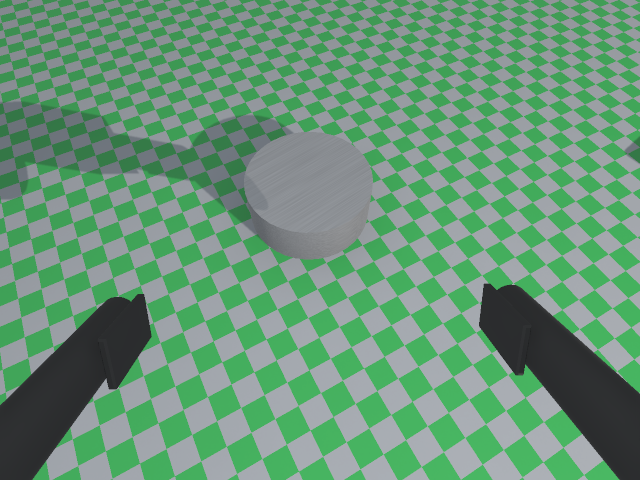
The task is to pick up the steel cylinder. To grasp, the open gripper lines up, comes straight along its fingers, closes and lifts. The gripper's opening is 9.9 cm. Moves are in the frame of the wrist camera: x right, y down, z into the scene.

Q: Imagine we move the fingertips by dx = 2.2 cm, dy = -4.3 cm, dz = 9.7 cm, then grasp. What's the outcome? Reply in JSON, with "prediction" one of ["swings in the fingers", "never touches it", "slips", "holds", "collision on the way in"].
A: {"prediction": "collision on the way in"}
